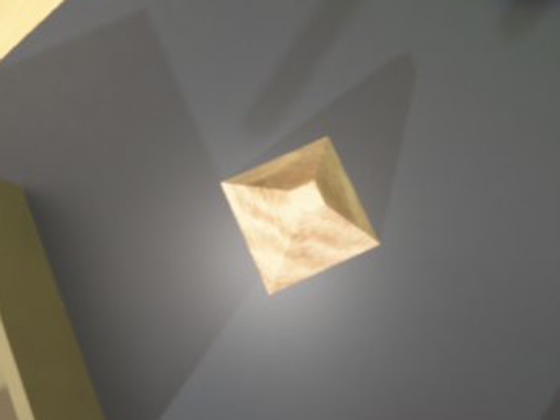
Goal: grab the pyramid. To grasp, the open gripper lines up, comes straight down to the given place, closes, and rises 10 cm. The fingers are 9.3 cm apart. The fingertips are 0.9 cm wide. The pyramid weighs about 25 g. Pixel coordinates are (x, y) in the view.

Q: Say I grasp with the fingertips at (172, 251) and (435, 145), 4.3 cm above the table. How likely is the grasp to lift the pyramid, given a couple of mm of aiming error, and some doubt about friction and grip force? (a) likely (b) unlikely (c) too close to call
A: c
